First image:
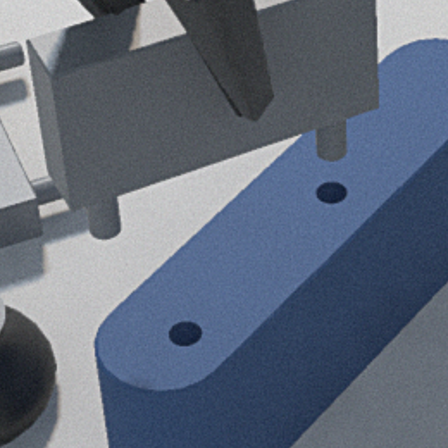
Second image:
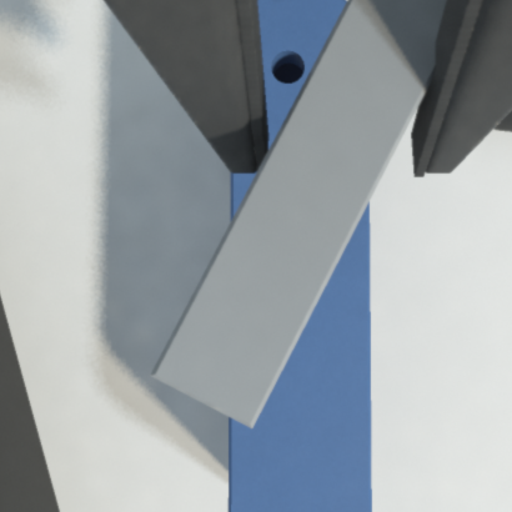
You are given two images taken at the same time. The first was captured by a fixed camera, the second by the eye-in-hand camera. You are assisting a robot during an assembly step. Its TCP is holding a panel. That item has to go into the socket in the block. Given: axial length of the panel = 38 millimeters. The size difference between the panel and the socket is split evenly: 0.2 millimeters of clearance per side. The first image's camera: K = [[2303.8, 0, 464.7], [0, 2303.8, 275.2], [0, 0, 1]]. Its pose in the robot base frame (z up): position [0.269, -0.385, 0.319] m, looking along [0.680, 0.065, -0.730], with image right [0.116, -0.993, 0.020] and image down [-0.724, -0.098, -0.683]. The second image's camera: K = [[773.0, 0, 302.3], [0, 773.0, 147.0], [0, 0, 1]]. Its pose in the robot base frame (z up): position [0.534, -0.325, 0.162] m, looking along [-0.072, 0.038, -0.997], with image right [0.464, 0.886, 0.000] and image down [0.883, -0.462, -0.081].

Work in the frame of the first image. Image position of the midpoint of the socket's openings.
(260, 261)
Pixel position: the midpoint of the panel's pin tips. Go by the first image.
(220, 191)
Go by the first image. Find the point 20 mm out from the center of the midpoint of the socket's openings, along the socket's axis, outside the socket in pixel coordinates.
(255, 176)
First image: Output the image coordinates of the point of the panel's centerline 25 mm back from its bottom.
(209, 72)
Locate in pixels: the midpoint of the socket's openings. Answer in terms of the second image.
(287, 189)
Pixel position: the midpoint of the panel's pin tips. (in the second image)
(315, 158)
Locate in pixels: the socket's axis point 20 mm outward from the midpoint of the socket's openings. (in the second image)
(284, 185)
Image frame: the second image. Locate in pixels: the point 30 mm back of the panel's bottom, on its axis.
(330, 146)
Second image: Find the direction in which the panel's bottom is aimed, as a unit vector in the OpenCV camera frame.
[-0.04, 0.05, 1.00]
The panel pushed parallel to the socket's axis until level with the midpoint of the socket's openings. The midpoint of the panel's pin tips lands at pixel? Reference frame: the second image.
(313, 165)
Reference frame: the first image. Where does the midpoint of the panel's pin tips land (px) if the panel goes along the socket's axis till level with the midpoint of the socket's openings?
(226, 264)
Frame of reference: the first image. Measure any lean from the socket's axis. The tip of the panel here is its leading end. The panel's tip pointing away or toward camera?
toward
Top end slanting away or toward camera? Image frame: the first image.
away
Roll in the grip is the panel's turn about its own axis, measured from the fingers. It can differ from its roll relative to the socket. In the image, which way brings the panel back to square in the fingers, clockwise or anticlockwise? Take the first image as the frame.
anticlockwise
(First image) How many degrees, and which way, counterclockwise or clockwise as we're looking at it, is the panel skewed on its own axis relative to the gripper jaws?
28 degrees clockwise
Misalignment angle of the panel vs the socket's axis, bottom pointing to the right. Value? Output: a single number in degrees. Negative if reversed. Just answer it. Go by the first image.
1
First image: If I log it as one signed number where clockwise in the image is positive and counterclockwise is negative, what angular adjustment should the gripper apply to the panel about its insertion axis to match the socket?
-28°
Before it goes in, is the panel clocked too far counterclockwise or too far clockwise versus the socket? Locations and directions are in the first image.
clockwise
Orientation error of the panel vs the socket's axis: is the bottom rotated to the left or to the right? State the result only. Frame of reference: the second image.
Left
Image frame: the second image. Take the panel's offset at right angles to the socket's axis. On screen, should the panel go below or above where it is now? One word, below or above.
below
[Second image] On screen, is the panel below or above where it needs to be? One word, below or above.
above
